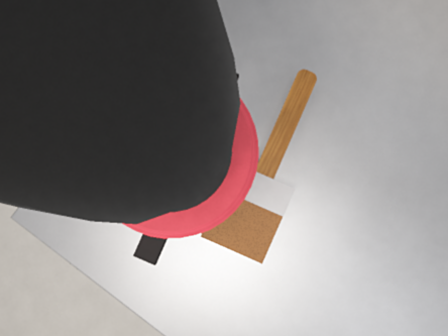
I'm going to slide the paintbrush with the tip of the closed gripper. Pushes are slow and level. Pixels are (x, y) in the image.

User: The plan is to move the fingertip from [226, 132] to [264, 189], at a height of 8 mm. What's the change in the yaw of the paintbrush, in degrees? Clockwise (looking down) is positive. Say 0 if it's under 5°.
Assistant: 0
